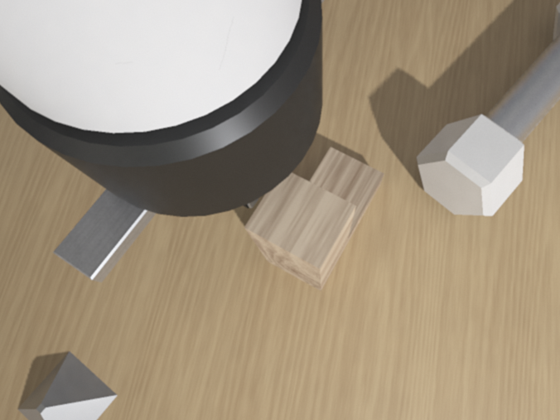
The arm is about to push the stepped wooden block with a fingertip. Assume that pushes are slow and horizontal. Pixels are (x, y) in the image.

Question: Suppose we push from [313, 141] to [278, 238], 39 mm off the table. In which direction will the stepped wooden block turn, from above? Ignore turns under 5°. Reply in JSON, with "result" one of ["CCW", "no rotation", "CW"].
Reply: {"result": "CCW"}
